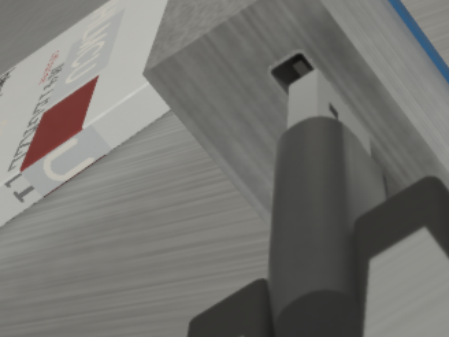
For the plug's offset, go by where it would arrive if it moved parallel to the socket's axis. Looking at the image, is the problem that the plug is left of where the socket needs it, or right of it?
It's right of it.
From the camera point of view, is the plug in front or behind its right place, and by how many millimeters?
In front, 2.0 mm
